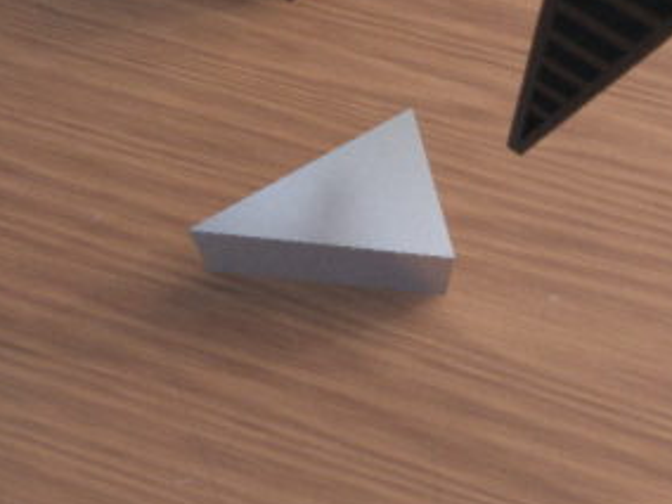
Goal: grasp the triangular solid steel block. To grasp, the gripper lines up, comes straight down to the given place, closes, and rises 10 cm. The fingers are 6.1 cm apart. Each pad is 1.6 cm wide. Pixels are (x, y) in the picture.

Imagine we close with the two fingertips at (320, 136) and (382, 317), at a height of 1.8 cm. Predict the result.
It's held firmly, and lifts cleanly.
